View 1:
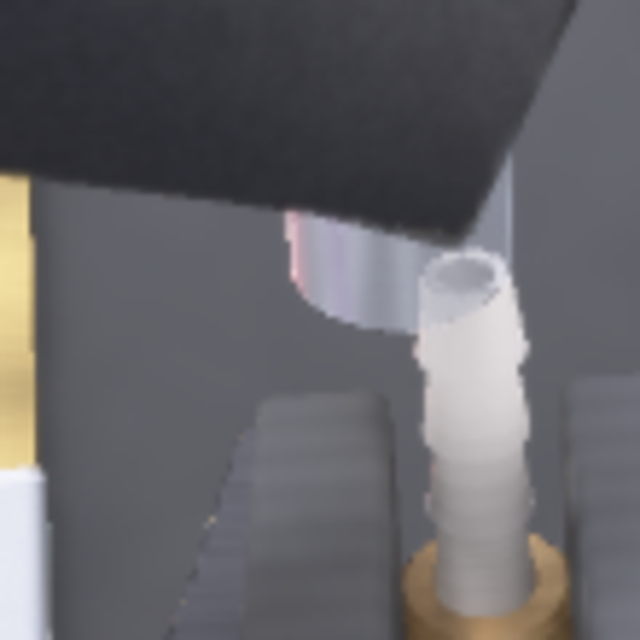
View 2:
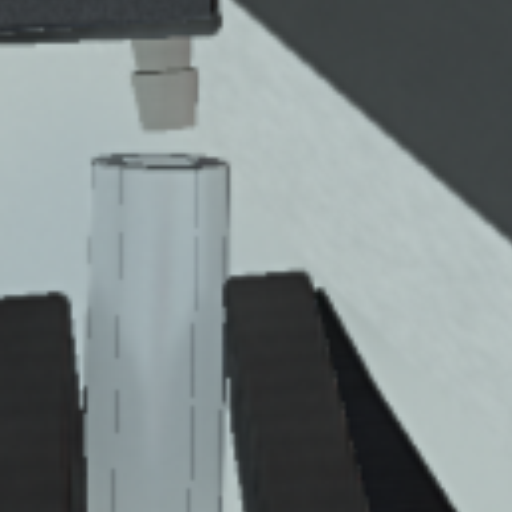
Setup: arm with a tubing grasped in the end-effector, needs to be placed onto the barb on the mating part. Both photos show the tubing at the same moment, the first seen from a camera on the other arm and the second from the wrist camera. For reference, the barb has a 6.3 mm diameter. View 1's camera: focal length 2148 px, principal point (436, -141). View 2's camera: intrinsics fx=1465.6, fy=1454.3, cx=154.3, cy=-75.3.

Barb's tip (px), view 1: (466, 273)
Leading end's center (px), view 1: (401, 261)
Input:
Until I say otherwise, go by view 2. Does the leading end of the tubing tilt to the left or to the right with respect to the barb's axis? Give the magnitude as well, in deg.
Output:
Right, 6°
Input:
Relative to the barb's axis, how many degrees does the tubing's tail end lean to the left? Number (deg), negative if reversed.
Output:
6
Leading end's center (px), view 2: (160, 160)
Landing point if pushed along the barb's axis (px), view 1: (404, 298)
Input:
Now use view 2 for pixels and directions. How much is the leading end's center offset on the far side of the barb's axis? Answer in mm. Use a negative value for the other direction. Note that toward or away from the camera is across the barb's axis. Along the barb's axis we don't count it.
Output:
-4.0
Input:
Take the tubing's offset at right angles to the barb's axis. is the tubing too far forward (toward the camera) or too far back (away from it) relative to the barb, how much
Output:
too far forward, 4.0 mm
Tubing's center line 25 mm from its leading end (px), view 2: (153, 450)
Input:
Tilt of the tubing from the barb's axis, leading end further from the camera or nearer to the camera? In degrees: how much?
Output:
0°
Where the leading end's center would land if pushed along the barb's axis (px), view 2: (158, 133)
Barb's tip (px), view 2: (169, 128)
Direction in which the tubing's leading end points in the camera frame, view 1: [0.02, 0.88, 0.47]
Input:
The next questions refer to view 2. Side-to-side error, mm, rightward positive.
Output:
-1.0 mm
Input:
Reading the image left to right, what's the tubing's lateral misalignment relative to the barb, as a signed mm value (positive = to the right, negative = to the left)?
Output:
-1.0 mm
